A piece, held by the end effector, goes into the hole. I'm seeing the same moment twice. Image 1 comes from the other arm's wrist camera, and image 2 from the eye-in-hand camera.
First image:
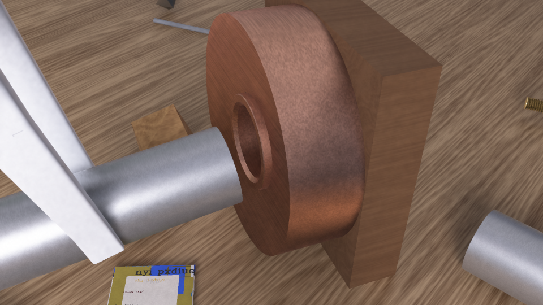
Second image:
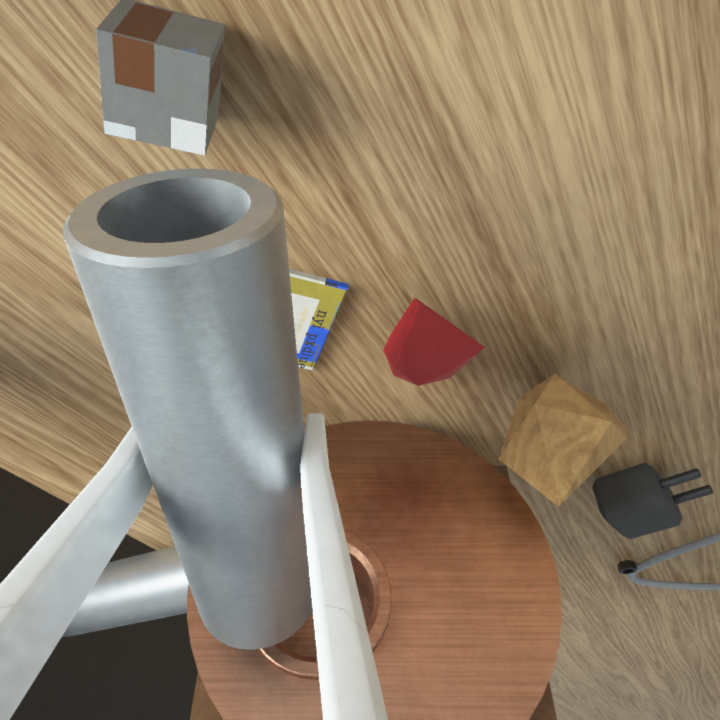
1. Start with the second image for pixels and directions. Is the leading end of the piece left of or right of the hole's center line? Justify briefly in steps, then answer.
Tip at (258, 588), hole at (318, 595)
Gap along the axis ≈ 15.5 mm
Pushed straight in, it lands at (264, 606)
Its miss has a component of 55.3 px left
Scale that way ≈ 3.04 px/mm
Offset = 55.3 / 3.04 = 18.2 mm
=> left

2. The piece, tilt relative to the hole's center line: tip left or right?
left

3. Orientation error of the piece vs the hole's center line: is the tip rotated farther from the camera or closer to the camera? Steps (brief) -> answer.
Tip at (258, 588)
50 mm back along its center line: (237, 489)
If it were straight, that would be at (233, 514)
The difference has a component of 24.4 px farther from the camera
At about 3.44 px/mm, that's 24.4 / 3.44 = 7.1 mm
Its rear end leans asin(7.1 / 50) = 8° that way, so its tip points closer to the camera
=> closer
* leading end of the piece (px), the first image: (227, 164)
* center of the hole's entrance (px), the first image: (246, 142)
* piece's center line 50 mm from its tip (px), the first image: (123, 201)
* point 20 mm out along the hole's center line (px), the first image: (207, 150)
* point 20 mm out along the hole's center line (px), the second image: (315, 571)
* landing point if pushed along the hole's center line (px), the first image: (258, 157)

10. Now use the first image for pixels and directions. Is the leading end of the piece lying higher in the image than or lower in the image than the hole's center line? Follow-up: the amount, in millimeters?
lower, 8.5 mm

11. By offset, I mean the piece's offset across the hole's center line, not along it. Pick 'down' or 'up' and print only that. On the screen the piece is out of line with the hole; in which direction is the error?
down
